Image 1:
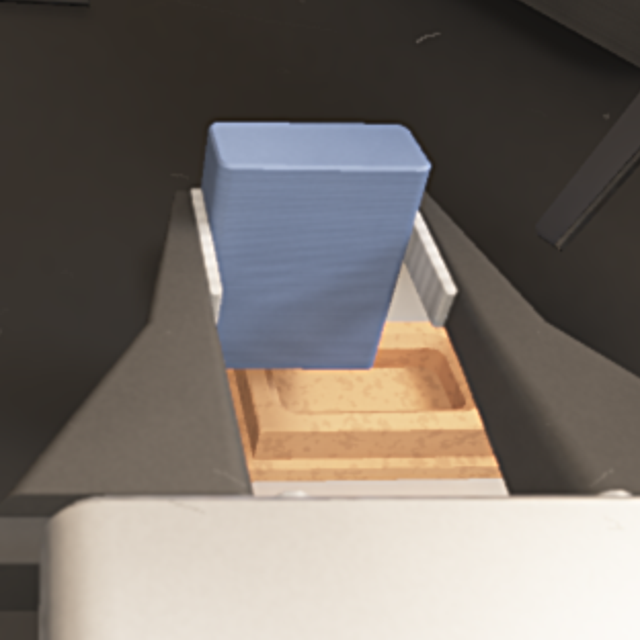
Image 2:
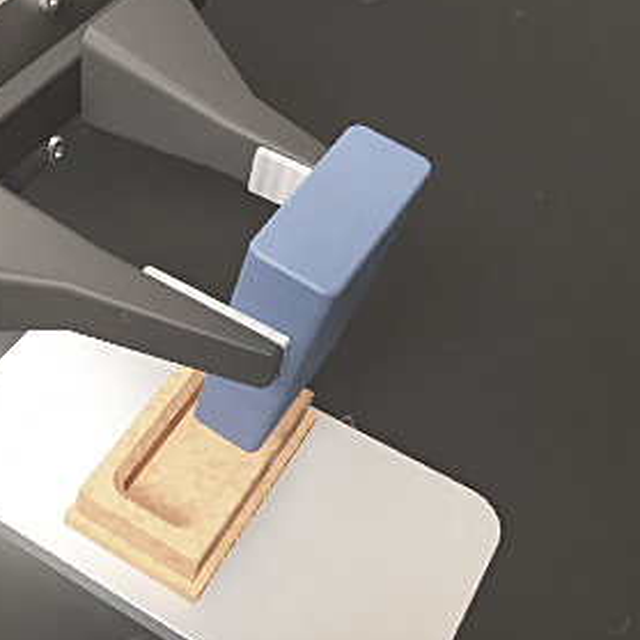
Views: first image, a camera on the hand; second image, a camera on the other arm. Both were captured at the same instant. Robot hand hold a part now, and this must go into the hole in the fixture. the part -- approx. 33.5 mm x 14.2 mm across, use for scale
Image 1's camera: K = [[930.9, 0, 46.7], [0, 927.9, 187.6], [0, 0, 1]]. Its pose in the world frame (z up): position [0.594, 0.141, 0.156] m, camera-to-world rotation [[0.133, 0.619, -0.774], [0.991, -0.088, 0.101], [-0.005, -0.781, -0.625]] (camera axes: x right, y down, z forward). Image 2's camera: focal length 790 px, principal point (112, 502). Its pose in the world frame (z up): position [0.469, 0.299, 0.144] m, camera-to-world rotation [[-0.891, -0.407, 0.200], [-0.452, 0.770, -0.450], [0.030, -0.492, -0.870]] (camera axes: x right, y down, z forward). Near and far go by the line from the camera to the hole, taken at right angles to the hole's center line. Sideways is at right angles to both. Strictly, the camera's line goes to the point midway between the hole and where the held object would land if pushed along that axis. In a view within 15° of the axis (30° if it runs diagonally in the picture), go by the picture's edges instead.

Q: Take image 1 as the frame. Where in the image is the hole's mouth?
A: (367, 372)
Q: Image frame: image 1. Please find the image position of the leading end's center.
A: (275, 344)
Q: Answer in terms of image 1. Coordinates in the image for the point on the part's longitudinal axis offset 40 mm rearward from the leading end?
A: (312, 164)
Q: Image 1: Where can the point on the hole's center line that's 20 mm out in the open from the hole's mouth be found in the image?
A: (391, 296)
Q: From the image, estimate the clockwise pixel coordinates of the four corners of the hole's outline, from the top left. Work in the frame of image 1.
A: (268, 343), (444, 340), (472, 402), (284, 405)
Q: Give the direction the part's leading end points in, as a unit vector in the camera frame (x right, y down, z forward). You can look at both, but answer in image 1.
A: [-0.01, 0.83, 0.56]
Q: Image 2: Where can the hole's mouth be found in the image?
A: (201, 438)
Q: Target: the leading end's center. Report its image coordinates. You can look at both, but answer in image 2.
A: (265, 378)
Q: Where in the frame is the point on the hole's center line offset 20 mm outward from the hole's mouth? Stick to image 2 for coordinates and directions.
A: (216, 371)
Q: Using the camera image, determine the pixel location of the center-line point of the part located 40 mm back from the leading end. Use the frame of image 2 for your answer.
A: (336, 223)
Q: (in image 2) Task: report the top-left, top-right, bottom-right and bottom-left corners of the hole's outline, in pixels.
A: (212, 363), (277, 397), (188, 523), (118, 482)
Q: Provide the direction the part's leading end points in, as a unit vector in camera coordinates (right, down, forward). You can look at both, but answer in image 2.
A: [-0.09, 0.43, 0.90]
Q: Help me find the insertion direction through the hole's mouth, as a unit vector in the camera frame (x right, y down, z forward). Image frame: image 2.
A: [-0.03, 0.49, 0.87]
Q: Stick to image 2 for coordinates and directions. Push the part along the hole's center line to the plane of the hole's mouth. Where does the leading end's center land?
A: (261, 390)
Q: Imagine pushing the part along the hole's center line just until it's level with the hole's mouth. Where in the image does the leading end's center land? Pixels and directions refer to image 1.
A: (273, 356)
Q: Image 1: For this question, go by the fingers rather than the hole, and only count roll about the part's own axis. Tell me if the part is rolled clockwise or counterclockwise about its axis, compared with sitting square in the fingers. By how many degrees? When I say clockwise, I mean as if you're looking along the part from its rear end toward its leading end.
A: 0 degrees
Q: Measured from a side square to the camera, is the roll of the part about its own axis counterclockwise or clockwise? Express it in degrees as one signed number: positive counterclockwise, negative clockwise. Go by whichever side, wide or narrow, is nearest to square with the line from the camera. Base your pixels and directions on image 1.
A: 19
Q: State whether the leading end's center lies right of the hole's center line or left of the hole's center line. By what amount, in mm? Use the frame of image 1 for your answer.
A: left, 16.9 mm
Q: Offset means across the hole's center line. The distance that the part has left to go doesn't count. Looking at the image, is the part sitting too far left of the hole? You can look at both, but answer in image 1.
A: Yes
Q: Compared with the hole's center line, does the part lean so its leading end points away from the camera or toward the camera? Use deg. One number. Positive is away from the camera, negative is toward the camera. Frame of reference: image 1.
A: -5
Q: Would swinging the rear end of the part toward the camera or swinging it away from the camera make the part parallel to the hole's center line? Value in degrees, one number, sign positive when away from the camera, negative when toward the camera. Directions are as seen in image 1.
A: -5
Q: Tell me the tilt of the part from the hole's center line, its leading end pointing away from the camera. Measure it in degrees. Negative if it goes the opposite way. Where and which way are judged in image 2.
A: 3
